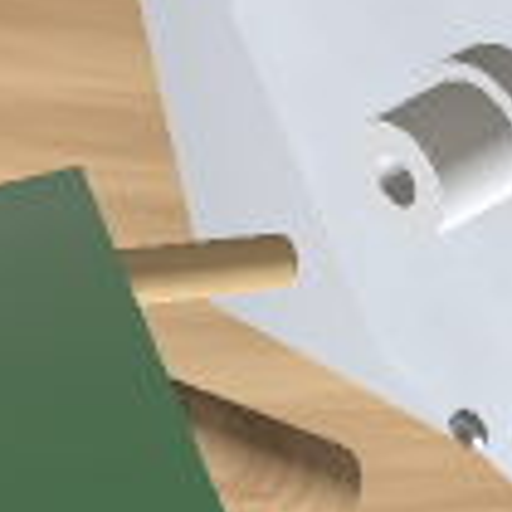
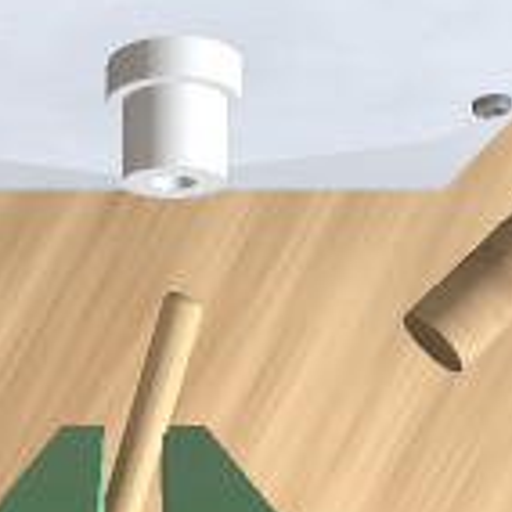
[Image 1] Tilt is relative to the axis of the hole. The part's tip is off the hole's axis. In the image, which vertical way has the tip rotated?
Down
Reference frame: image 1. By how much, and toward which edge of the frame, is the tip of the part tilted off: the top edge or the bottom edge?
20° toward the bottom edge
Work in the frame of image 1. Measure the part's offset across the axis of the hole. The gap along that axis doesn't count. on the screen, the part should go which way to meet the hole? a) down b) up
b
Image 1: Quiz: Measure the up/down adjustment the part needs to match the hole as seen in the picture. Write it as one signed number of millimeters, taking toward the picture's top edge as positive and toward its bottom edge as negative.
+1.7 mm
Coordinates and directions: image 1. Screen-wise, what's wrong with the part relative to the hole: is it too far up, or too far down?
It's too far down on the screen.
